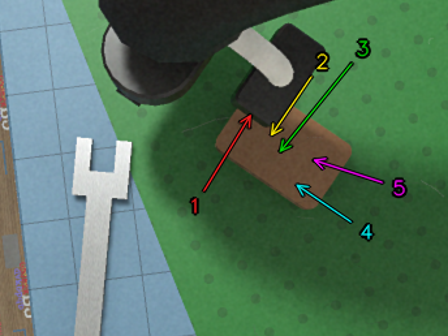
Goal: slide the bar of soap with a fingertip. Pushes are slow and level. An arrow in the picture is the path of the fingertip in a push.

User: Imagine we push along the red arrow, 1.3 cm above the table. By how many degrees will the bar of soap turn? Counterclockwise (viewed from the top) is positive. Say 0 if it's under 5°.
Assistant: -38
